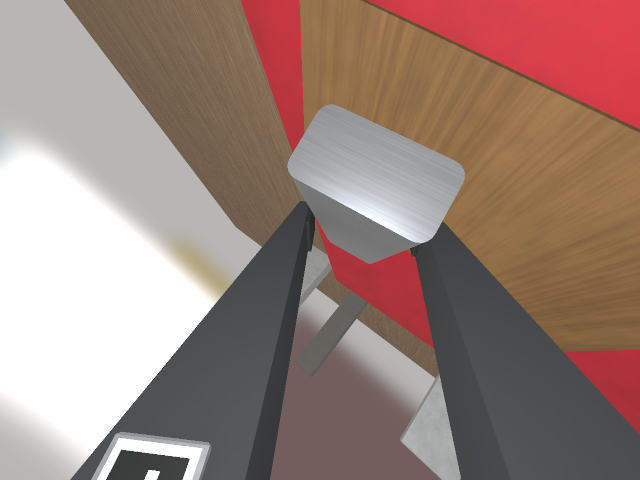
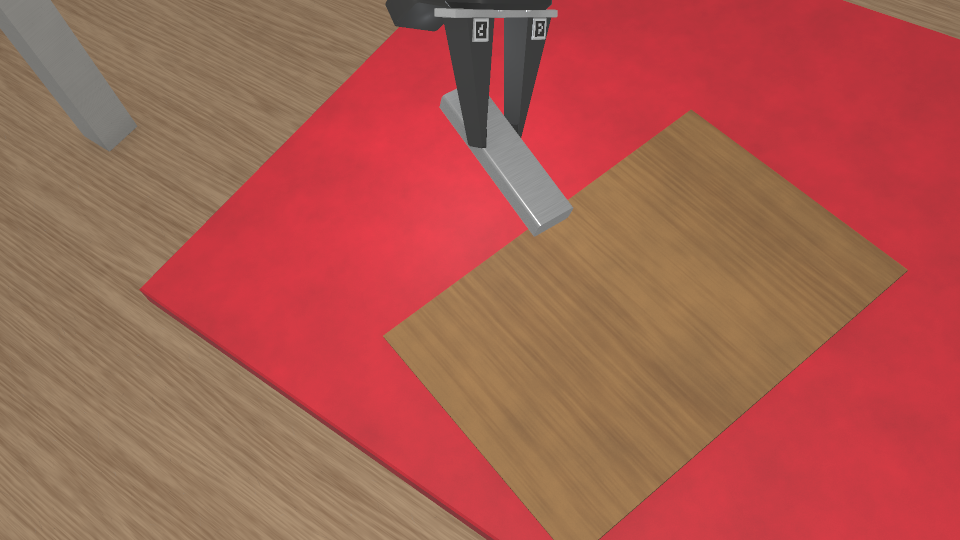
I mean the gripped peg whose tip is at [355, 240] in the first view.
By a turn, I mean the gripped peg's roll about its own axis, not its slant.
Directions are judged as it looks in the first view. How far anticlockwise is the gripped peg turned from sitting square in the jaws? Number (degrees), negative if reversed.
-27
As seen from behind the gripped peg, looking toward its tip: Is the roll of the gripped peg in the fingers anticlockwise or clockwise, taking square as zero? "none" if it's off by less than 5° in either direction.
clockwise
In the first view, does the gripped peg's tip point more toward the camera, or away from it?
away
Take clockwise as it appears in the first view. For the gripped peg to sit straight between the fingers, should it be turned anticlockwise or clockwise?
anticlockwise
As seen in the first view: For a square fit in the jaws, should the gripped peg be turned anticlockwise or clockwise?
anticlockwise
